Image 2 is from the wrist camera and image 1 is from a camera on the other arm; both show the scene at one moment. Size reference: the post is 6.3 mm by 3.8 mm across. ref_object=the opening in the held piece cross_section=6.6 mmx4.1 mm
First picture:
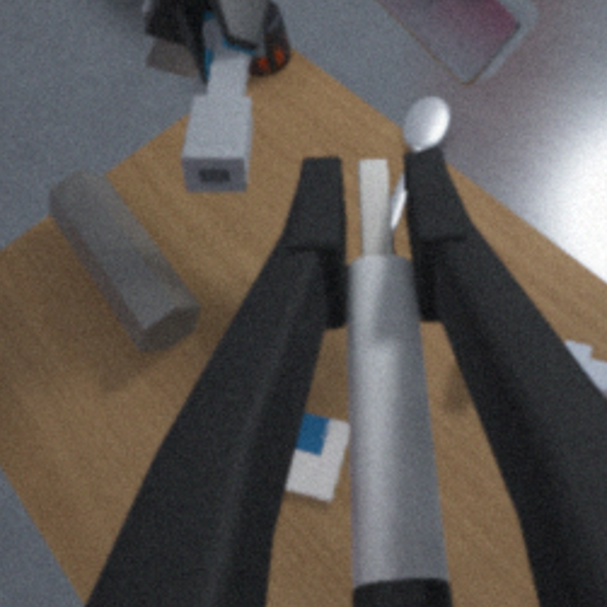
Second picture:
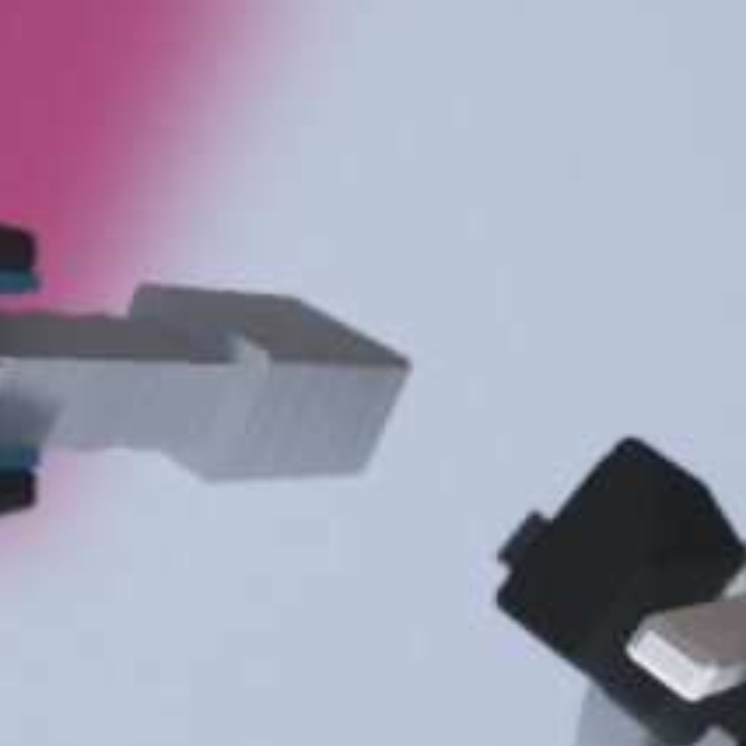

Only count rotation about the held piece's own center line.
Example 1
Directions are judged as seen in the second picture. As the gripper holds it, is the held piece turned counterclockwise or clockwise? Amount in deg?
26° clockwise
